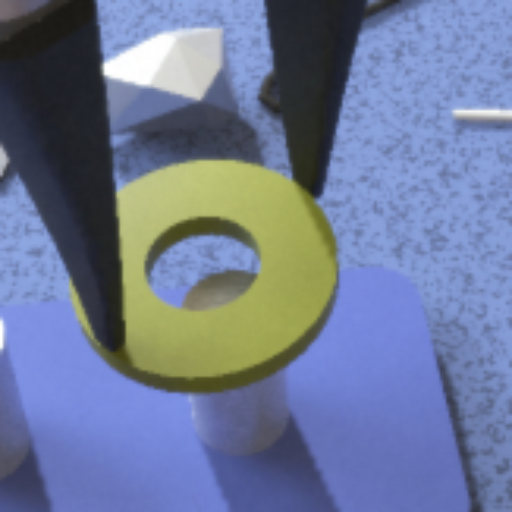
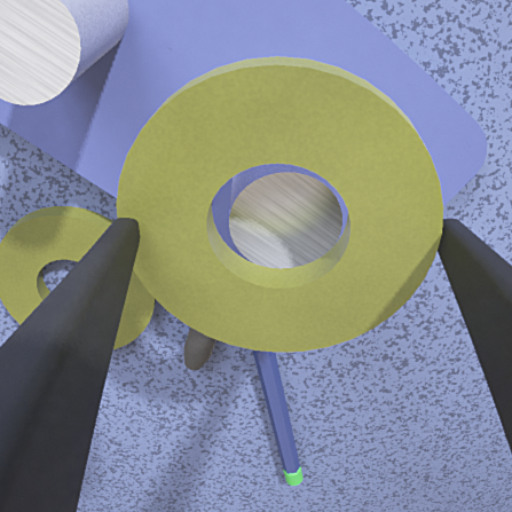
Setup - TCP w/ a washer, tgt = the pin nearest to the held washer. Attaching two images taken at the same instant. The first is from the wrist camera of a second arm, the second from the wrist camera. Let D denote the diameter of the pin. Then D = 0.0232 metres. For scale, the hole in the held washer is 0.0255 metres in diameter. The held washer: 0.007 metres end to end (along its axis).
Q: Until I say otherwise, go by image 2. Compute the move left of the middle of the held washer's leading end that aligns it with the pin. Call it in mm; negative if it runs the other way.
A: -1.0
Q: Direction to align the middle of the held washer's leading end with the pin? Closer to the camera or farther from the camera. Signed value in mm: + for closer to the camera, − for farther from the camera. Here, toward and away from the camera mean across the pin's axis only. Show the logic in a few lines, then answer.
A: Image 2: leading end at (279, 212), pin at (286, 224)
Image 1: leading end at (206, 280), pin at (232, 310)
Let g be the gap along the axis, d the offset away from image 2's camera, and s the offset to the right in image 2
s ≈ -1.0 mm
In image 2 it looks -2.3 mm out along the axis: 0.51 g + 0.86 d + 0.01 s = -2.3
In image 1 it looks 6.9 mm out along the axis: 0.62 g - 0.54 d + 0.57 s = 6.9
Solving: g = 6.4 mm, d = -6.5 mm
Answer: -6.5
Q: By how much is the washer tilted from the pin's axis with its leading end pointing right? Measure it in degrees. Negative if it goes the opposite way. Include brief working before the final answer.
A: Leading end at (279, 212)
10 mm back along its center line: (277, 240)
If it were straight, that would be at (281, 240)
The difference has a component of 4.4 px left
At about 5.86 px/mm, that's 4.4 / 5.86 = 0.8 mm
Its rear end leans asin(0.8 / 10) = 5° that way, so its leading end points right
Answer: 5
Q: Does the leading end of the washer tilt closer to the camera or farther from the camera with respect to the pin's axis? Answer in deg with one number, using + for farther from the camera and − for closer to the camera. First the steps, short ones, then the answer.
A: If it were straight, the washer would be seen about 29° from end-on
It's seen about 29° from end-on
Its rear end leans 29 - 29 = 0°
Answer: 0
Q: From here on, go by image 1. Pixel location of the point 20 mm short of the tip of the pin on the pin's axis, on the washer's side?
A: (228, 251)
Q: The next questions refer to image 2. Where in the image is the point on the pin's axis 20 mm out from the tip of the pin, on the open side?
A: (291, 282)
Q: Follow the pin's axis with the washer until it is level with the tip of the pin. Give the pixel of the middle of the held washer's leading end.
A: (278, 196)
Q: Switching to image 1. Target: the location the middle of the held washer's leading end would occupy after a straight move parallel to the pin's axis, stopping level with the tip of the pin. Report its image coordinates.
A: (207, 298)
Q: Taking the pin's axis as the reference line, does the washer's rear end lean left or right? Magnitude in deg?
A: left, 4°
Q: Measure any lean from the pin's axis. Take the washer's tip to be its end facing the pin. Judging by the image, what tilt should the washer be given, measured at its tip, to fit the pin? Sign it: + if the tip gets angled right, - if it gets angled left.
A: -4°
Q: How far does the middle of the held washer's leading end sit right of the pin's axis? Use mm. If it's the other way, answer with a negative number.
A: -5.3
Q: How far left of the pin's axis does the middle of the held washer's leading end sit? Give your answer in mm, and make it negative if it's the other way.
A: 5.3
